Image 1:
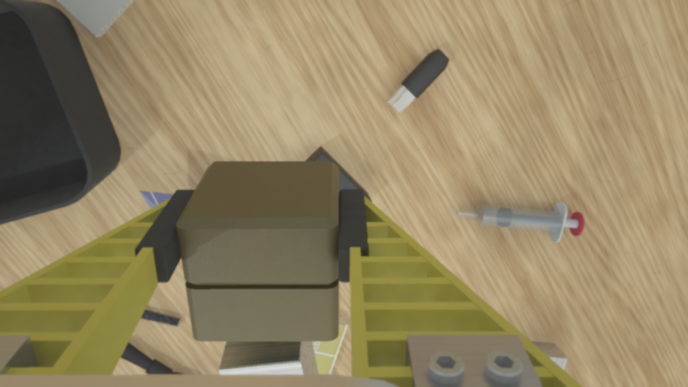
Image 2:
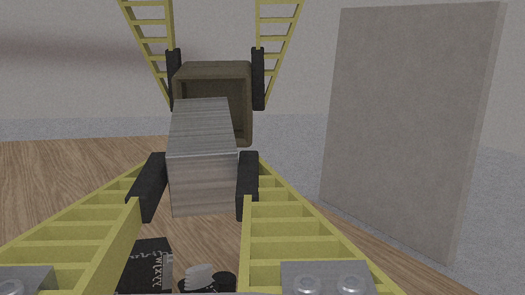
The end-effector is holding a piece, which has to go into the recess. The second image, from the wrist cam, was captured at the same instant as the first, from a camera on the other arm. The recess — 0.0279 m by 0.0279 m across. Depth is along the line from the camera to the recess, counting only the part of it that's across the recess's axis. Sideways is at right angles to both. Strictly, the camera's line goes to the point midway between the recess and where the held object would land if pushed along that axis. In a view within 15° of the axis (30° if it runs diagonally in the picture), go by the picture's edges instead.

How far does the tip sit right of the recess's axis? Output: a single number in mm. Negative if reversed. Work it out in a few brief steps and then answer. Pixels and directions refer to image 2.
Tip at [202, 121], recess at [212, 112]
Gap along the axis ≈ 13.2 mm
Pushed straight in, it lands at [206, 112]
Its miss has a component of 6.6 px left
Scale that way ≈ 2.17 px/mm
Offset = 6.6 / 2.17 = 3.0 mm
=> -3.0
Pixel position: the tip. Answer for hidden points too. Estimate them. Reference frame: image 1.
[264, 336]
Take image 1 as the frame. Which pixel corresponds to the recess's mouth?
[273, 297]
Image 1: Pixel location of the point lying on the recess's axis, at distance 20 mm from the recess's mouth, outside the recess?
[277, 354]
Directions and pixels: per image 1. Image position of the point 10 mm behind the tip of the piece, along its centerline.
[270, 362]
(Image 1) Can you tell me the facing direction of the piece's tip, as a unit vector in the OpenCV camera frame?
[-0.12, -0.88, -0.47]
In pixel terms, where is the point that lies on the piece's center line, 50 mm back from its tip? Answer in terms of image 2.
[203, 175]
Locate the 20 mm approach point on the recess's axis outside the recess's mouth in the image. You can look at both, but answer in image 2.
[208, 127]
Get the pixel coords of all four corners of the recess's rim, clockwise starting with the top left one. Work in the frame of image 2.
[180, 83], [242, 82], [243, 139], [185, 140]
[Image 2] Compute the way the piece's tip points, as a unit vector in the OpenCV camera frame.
[-0.14, -0.41, 0.90]
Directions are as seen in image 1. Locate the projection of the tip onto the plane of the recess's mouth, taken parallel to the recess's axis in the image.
[261, 297]
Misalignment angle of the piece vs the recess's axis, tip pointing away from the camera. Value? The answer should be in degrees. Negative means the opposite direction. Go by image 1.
-1
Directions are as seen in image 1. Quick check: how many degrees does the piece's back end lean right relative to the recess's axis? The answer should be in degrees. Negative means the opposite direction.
7
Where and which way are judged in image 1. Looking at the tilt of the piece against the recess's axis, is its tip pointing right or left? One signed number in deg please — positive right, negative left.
-7
